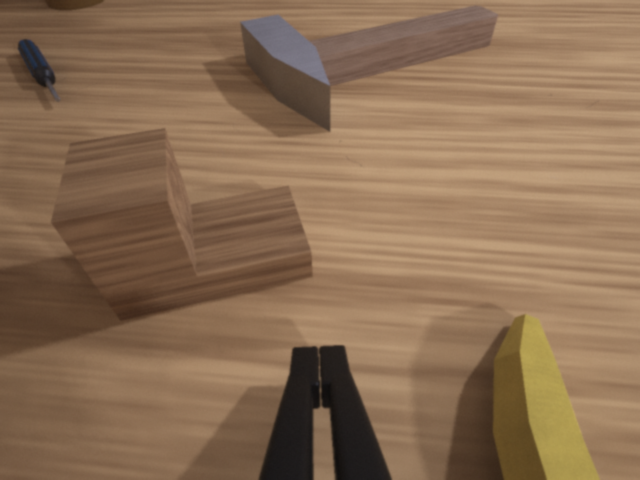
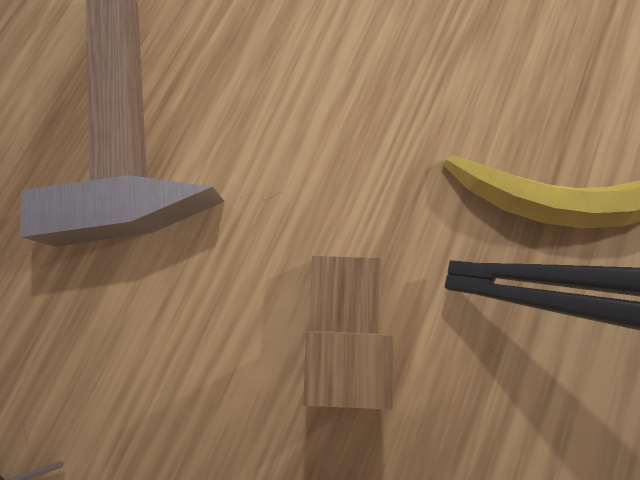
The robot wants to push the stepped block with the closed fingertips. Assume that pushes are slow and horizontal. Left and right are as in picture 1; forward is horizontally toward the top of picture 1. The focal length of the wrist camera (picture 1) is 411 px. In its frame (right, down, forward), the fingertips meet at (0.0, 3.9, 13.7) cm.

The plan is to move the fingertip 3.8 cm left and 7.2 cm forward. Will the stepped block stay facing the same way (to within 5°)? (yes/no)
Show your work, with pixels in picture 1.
The push goes from (319, 356) to (235, 210).
In picture 1, it goes mostly up.
The center of mass is at (175, 230). Projected to the push's height, it's at (181, 246).
The push's line passes right of the center of mass.
Pushing up, right of the center of mass, turns it counterclockwise.
Answer: no
